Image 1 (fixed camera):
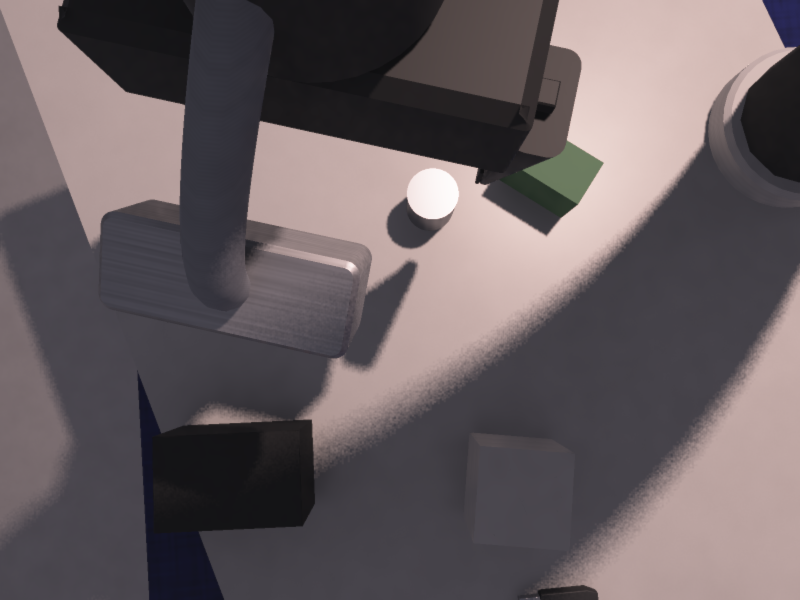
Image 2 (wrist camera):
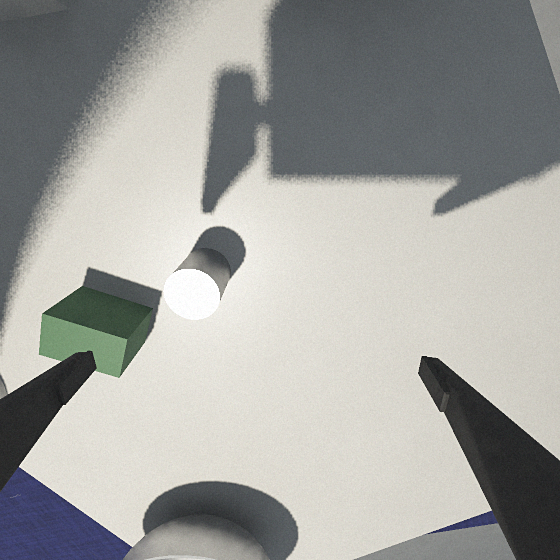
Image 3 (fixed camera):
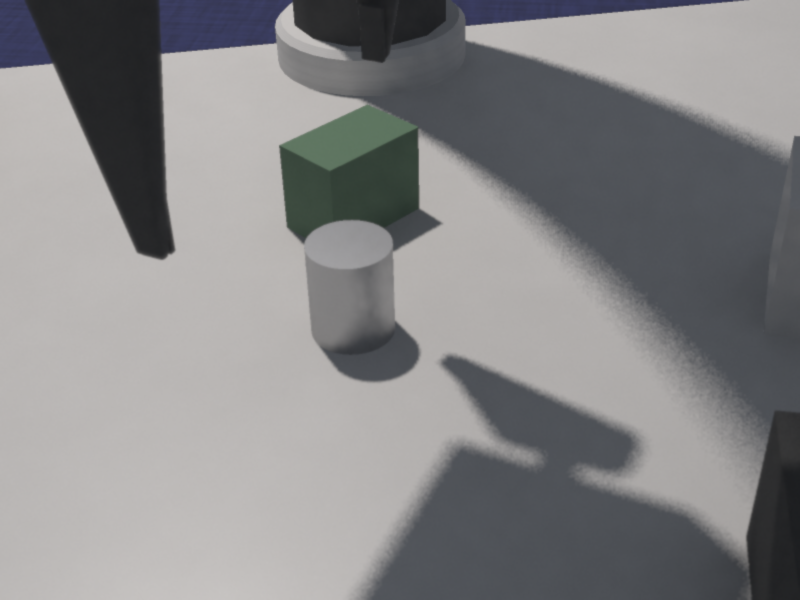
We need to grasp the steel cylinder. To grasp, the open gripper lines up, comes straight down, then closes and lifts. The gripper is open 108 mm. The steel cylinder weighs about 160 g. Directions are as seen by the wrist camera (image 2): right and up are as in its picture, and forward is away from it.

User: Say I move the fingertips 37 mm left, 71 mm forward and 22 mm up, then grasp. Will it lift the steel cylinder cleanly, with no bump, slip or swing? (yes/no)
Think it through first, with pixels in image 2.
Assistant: Open fingertips: (103, 288) and (296, 290)
Their height above the table: 14 mm
Way in: clear.
The fingers overlap it by 19 mm from their tips.
Width at the pads: 26 mm
Once gripped, the pads press on it about 15° from head-on.
Weight: about 160 g
Center of mass: (200, 281), 6 mm horizontally from the middle of where it's gripped
The pads can hold that.
Answer: yes

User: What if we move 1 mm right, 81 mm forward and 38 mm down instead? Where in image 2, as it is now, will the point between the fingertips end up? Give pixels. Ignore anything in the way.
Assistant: (268, 390)

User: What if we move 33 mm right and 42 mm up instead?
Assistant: (353, 235)

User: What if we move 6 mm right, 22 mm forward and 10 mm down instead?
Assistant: (274, 372)

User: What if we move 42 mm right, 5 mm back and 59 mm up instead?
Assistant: (388, 180)
